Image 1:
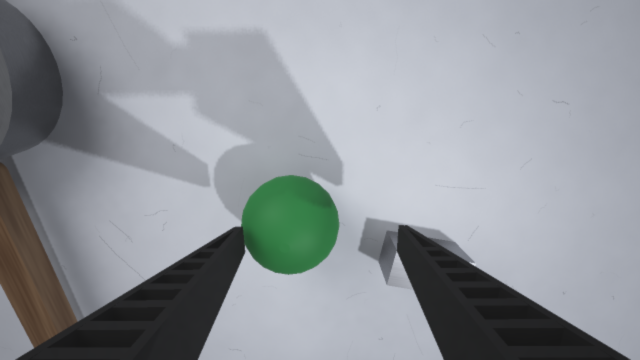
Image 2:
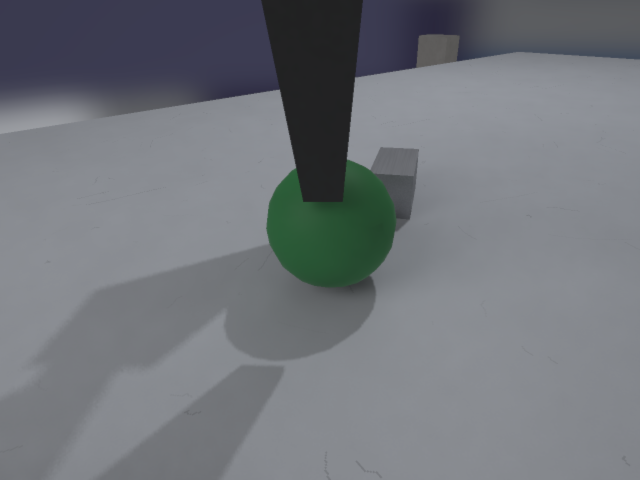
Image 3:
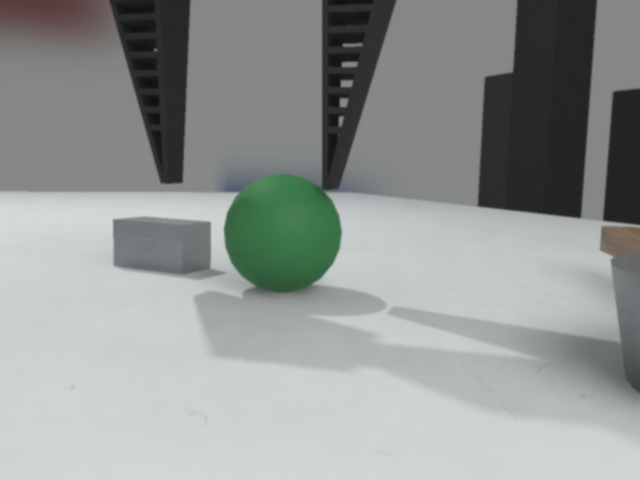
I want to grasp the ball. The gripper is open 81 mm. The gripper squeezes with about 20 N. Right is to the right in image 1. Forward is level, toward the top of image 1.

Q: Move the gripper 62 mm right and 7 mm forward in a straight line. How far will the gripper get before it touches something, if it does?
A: About 4 mm
